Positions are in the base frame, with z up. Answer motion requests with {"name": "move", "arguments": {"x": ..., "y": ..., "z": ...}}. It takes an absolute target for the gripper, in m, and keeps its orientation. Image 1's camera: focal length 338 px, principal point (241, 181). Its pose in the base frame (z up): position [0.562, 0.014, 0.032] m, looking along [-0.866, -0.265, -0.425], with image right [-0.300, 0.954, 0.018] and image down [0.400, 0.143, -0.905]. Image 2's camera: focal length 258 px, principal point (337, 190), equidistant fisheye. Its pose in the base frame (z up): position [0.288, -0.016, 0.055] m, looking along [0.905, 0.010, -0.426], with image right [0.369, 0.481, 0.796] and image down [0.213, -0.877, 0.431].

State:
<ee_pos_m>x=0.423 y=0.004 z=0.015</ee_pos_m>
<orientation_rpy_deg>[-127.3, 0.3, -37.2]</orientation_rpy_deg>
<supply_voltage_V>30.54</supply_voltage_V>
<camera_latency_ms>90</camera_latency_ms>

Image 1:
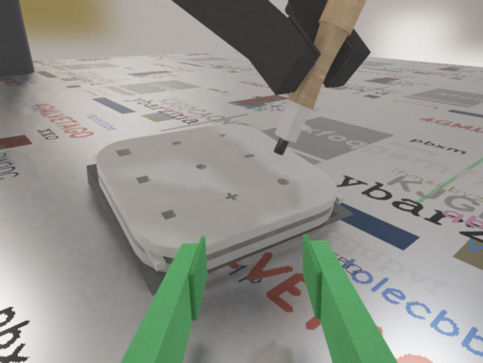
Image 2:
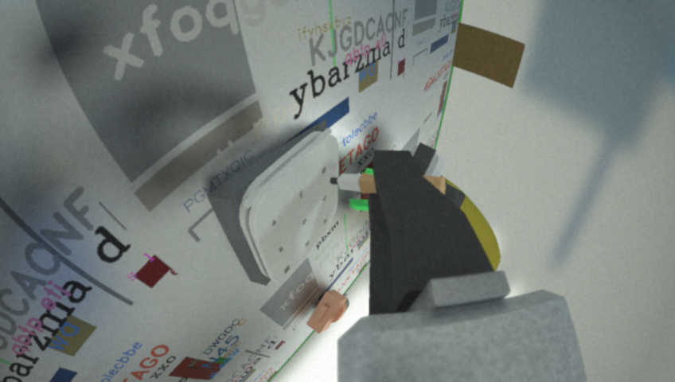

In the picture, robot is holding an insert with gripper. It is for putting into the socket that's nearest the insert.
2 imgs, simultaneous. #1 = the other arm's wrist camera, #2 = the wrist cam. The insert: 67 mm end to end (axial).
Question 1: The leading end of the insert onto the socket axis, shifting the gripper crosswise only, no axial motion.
{"name": "move", "arguments": {"x": 0.428, "y": 0.009, "z": 0.014}}
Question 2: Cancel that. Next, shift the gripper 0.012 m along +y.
{"name": "move", "arguments": {"x": 0.423, "y": 0.016, "z": 0.015}}
